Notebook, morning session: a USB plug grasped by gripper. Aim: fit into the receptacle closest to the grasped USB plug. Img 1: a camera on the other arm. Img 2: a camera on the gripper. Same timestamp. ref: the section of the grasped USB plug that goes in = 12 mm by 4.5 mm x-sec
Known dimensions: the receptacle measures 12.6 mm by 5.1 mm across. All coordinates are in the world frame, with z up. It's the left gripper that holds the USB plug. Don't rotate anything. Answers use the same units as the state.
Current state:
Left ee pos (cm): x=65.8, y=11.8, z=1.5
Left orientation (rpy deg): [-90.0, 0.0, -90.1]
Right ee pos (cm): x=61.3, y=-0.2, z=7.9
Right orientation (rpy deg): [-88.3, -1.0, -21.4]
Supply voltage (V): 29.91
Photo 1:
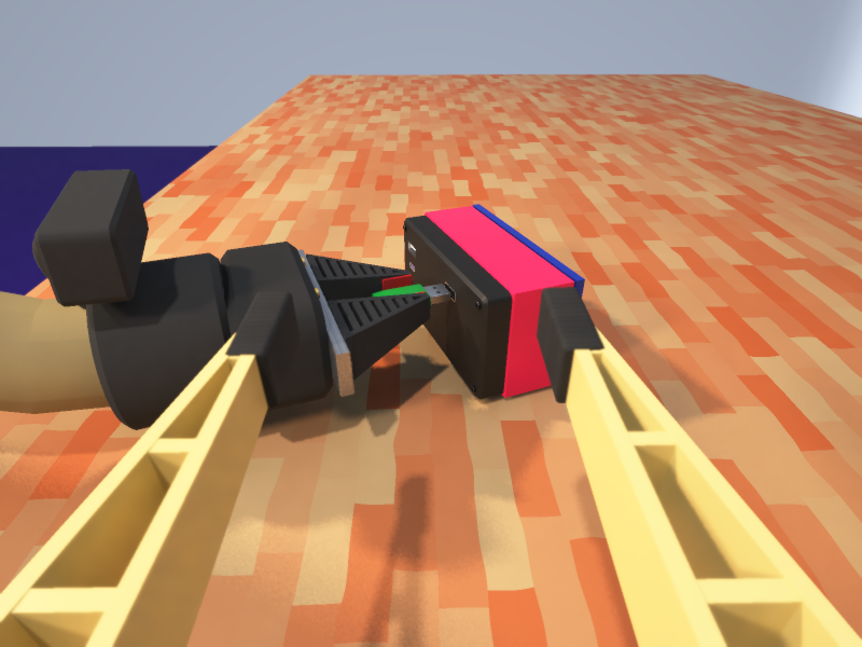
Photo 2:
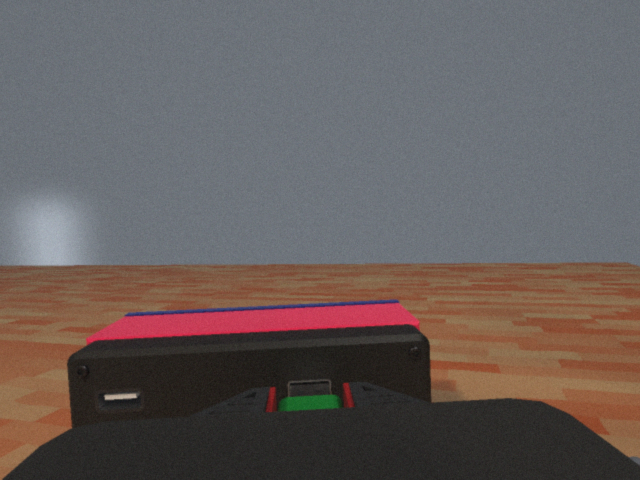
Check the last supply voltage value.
29.91 V
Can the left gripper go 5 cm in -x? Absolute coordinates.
x=60.8, y=11.8, z=1.5
